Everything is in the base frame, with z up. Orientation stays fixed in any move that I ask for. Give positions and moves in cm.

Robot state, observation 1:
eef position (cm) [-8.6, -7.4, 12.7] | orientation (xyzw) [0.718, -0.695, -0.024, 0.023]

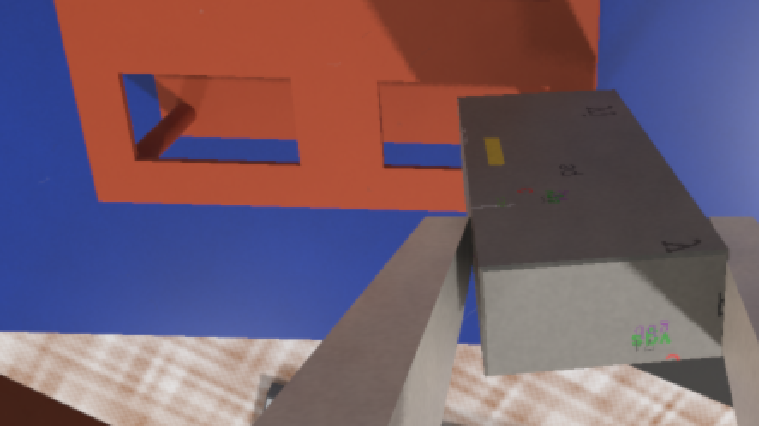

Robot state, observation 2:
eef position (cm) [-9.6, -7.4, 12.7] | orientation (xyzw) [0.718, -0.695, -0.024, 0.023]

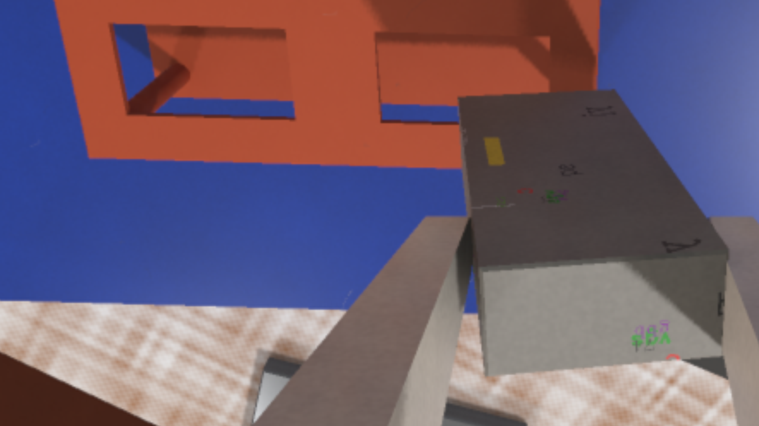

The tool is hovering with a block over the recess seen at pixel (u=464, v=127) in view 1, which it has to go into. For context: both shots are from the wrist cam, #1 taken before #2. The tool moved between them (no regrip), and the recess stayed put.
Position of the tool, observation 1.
[-8.6, -7.4, 12.7]

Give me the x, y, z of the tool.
[-9.6, -7.4, 12.7]

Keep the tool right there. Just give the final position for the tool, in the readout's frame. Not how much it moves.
[-9.6, -7.4, 12.7]
